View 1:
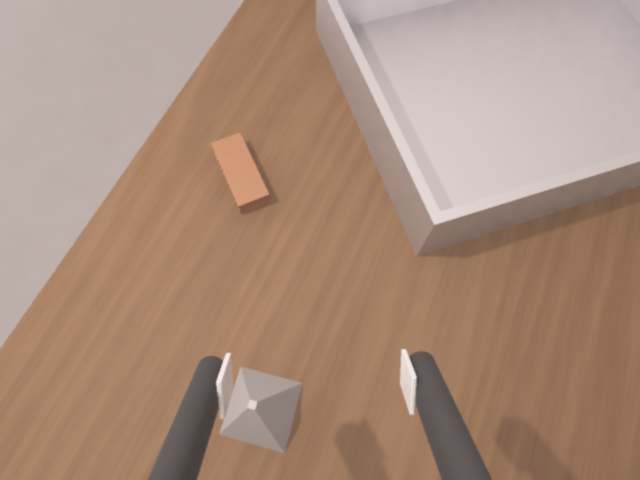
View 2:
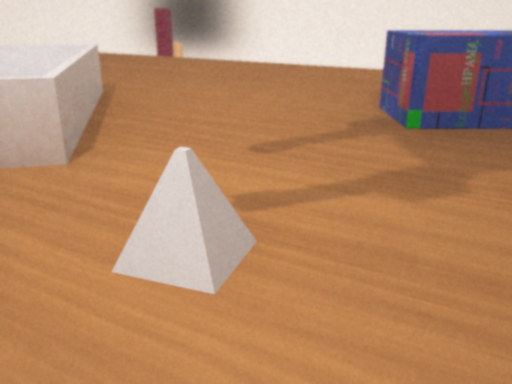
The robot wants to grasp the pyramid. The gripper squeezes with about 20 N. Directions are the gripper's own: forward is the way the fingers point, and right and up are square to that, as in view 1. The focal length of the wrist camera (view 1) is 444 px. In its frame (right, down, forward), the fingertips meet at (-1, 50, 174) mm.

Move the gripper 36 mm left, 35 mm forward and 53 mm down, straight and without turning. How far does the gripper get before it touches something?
All the way

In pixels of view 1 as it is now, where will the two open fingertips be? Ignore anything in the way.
(178, 425) and (310, 421)
